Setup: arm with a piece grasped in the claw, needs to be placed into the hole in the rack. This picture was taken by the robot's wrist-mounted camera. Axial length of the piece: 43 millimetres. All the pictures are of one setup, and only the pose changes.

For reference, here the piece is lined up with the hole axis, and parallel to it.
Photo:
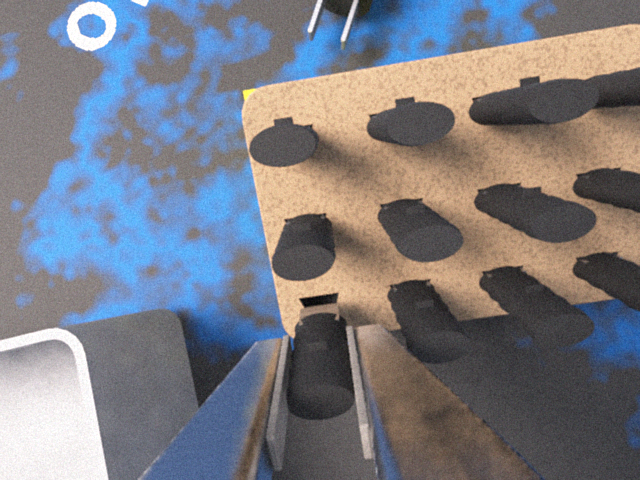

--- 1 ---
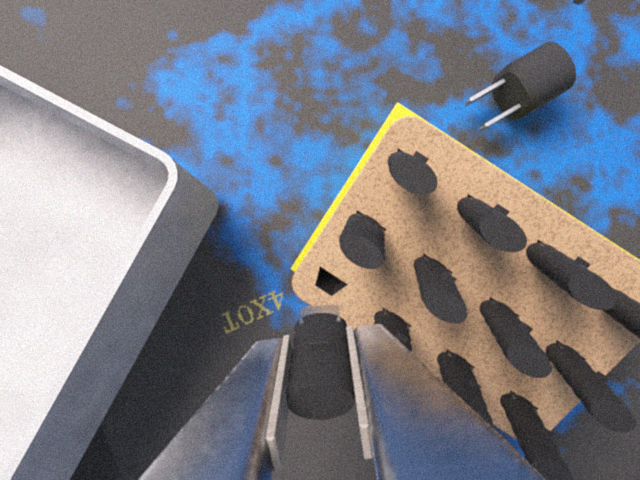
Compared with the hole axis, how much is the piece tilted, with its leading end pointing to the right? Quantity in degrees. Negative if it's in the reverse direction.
-9

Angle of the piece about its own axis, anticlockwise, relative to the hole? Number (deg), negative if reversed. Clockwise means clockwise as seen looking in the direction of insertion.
36

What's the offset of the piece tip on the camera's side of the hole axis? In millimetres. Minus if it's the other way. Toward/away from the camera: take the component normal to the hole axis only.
2.0

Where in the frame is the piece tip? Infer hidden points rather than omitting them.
[320, 311]

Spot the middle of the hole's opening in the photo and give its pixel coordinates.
[328, 283]

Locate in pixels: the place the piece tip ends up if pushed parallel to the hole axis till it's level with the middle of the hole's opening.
[332, 279]

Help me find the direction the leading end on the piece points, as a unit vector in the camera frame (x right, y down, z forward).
[0.00, -0.26, 0.97]

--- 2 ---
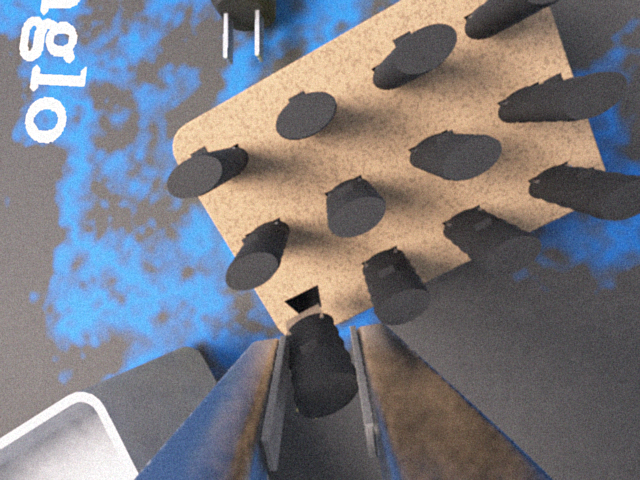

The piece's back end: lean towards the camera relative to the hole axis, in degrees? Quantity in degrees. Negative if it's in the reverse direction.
5

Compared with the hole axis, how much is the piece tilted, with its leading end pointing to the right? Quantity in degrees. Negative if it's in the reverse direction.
-8

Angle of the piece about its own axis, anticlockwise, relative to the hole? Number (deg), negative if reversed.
-1

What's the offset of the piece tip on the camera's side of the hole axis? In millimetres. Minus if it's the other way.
-0.1

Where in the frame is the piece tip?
[305, 317]

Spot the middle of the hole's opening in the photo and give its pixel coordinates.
[306, 302]

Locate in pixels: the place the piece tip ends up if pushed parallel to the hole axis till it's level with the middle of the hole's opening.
[306, 302]

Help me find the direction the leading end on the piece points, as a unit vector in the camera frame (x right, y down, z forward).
[-0.14, -0.18, 0.97]

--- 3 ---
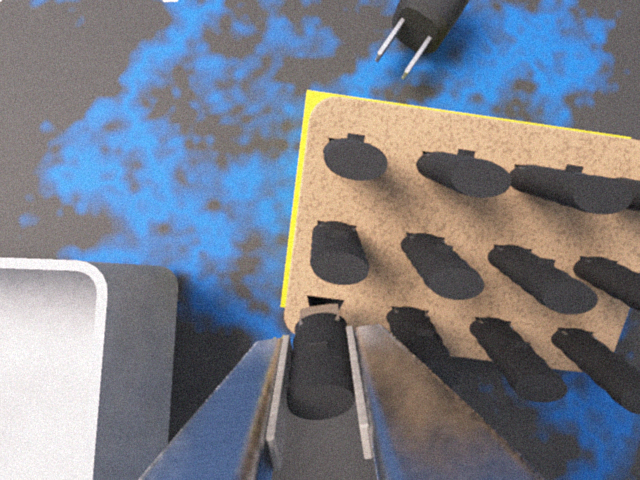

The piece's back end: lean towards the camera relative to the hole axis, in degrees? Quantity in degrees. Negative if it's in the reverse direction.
0

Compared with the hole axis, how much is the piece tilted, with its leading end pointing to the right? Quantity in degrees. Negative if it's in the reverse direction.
0

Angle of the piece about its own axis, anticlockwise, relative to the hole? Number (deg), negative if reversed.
16

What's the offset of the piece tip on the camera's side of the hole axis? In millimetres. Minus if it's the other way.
3.8

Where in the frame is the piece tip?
[320, 311]

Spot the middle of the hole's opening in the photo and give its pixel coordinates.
[324, 308]

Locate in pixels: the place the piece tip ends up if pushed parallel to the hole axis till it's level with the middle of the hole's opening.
[320, 297]

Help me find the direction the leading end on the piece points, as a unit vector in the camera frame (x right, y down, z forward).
[0.00, -0.26, 0.97]
